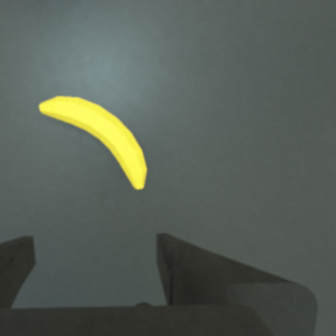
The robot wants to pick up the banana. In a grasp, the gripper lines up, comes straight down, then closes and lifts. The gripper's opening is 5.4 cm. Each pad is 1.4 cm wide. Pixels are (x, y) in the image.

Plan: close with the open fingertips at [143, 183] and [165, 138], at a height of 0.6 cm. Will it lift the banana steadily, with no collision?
No.
